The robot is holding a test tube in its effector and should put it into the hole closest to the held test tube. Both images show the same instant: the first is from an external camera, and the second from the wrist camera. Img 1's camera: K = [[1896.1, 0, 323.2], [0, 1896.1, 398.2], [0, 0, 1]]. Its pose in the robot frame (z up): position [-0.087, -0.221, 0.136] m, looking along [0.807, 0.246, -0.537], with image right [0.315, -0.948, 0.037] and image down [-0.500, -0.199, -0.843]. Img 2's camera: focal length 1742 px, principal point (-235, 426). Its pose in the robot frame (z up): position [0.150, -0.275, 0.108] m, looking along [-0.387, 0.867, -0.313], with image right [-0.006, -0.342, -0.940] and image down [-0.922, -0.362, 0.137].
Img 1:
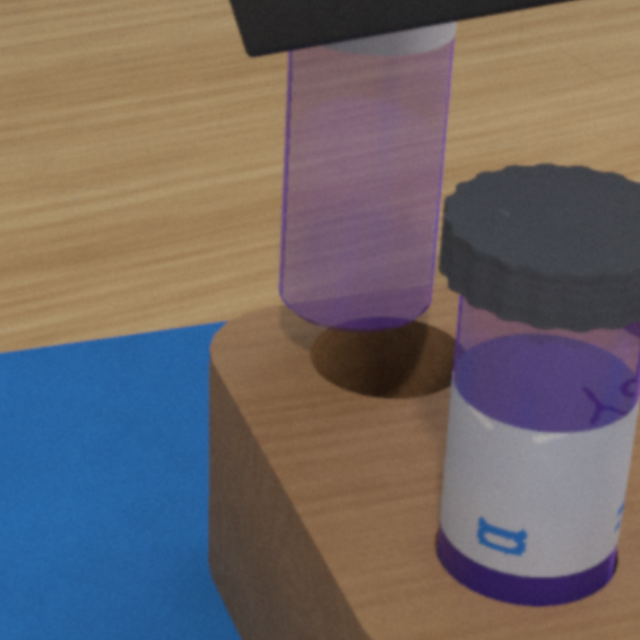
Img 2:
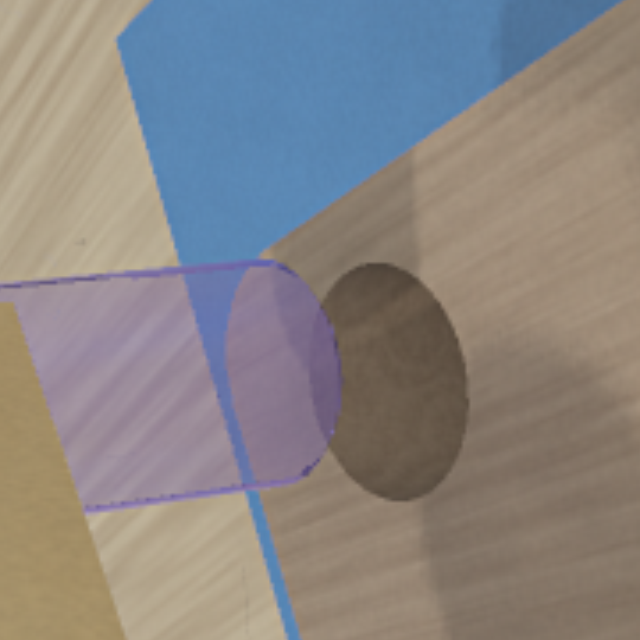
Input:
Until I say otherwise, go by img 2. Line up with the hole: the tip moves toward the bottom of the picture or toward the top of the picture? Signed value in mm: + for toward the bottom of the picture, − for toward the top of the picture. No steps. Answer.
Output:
2.2

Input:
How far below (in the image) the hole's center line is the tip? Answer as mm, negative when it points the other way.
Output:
-2.2

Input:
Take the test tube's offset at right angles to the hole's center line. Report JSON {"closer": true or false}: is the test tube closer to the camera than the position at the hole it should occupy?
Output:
{"closer": false}

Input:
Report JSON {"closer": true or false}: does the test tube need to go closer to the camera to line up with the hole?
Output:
{"closer": true}
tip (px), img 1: (354, 299)
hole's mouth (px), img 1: (388, 356)
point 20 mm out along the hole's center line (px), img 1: (398, 205)
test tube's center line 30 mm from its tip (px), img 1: (370, 57)
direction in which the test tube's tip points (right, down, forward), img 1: [-0.05, 0.86, 0.52]
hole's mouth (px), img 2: (383, 382)
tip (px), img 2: (276, 371)
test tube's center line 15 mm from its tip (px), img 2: (110, 391)
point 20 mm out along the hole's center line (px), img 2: (161, 417)
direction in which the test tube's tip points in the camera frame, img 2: [0.94, -0.11, 0.33]
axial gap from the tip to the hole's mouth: 6.7 mm
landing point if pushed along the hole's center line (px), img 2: (346, 360)
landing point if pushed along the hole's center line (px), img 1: (352, 348)

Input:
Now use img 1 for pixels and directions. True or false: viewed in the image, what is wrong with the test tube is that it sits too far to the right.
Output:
False

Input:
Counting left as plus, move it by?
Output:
-4.4 mm

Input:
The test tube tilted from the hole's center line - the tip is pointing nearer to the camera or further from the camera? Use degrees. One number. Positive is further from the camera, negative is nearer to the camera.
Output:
-1.5
